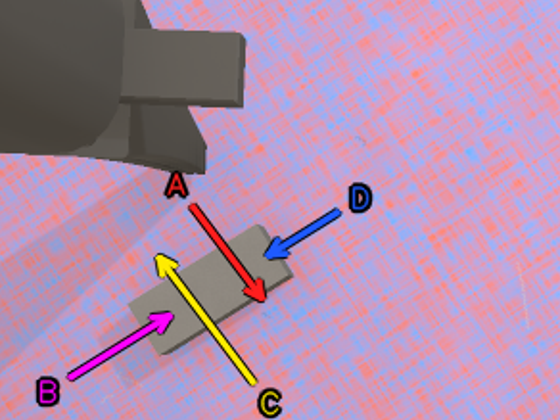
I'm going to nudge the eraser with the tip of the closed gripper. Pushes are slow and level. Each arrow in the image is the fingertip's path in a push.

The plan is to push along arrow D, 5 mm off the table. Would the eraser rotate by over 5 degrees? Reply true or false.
false

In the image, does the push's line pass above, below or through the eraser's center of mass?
Through it

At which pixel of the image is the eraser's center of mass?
[212, 289]

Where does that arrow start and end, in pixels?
From [337, 212] to [268, 255]
